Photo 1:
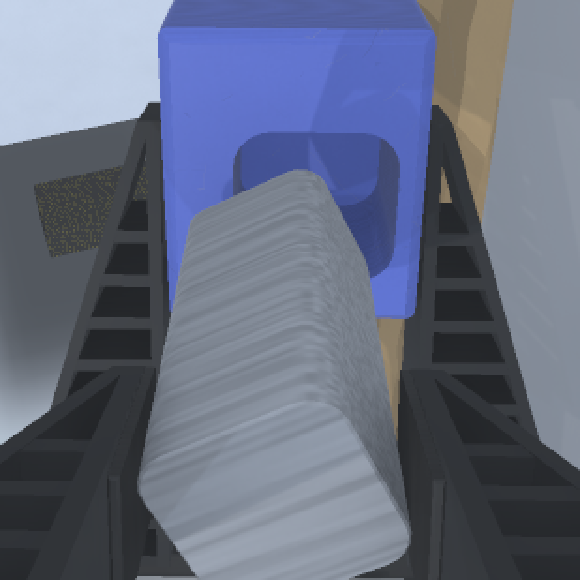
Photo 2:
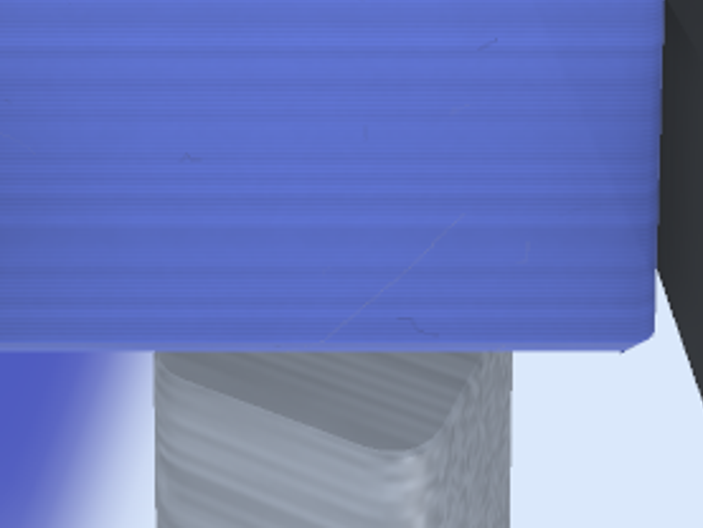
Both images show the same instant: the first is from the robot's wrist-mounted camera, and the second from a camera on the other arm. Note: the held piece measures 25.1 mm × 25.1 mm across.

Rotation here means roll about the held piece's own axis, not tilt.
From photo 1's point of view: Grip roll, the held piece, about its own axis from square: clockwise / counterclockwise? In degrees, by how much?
counterclockwise, 26.9°
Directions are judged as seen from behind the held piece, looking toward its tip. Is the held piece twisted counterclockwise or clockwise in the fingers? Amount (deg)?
counterclockwise, 26.9°
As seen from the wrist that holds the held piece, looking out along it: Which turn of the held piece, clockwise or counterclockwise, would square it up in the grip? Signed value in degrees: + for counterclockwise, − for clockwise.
-26.9
